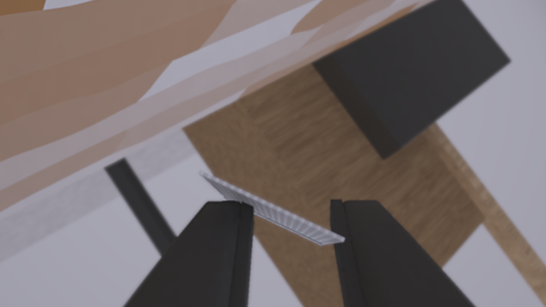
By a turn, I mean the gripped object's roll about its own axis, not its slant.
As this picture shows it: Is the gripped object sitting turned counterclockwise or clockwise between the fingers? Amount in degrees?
25° clockwise

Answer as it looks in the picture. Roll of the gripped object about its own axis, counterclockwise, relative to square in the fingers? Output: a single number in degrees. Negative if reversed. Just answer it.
-25

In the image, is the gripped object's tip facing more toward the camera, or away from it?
Away

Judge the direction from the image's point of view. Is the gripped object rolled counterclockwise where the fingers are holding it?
No

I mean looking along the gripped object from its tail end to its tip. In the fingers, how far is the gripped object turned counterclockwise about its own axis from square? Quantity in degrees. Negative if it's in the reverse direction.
-25
